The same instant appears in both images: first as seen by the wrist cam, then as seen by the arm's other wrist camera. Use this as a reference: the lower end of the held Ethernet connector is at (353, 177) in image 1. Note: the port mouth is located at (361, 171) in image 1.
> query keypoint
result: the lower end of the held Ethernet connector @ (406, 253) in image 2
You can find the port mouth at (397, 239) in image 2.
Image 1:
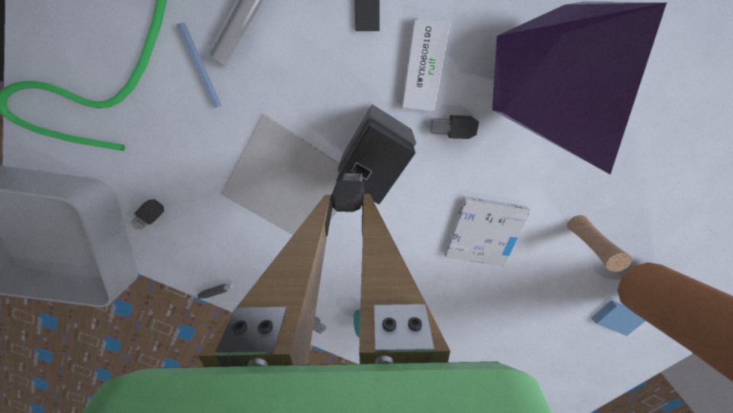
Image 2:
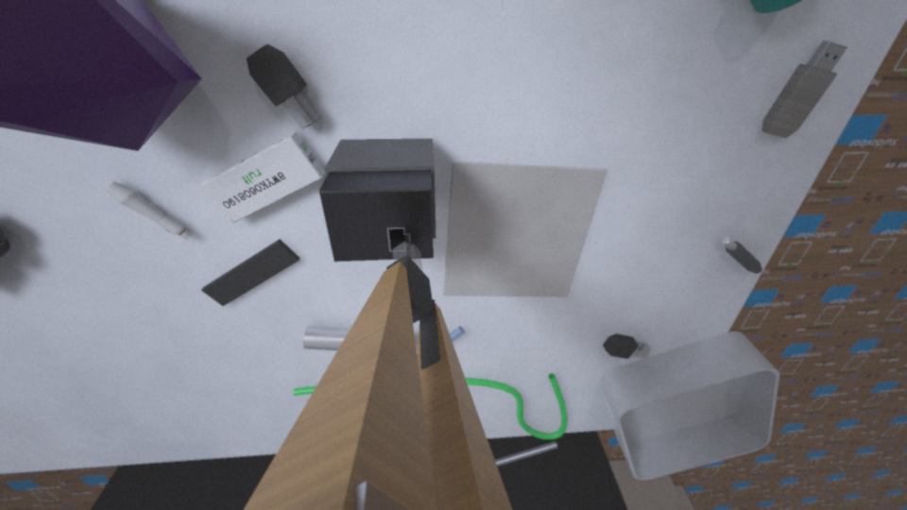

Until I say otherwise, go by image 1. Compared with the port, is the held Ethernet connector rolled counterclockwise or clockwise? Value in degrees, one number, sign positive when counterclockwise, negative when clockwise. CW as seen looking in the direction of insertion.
32
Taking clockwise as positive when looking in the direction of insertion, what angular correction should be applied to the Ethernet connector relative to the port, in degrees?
32°
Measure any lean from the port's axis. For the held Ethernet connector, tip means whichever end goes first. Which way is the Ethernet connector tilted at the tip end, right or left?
Right
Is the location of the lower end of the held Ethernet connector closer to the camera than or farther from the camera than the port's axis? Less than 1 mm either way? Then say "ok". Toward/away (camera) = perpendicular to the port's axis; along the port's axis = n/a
Farther
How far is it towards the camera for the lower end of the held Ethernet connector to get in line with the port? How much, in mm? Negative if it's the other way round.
3
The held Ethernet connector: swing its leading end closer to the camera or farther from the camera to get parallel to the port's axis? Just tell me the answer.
Farther
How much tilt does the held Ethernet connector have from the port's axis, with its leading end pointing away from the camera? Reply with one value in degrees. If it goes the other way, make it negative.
-4
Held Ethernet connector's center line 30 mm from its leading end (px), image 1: (346, 199)
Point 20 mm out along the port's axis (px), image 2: (394, 265)
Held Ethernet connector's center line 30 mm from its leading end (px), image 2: (410, 297)
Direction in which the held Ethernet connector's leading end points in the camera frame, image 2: [-0.15, -0.57, 0.81]
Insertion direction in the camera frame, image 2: [-0.08, -0.56, 0.82]
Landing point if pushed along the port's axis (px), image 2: (407, 245)
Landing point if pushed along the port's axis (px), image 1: (354, 174)
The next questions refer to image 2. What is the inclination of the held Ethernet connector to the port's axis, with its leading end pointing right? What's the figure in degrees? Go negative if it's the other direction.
-4
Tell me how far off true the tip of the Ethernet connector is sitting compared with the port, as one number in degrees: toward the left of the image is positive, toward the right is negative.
4°
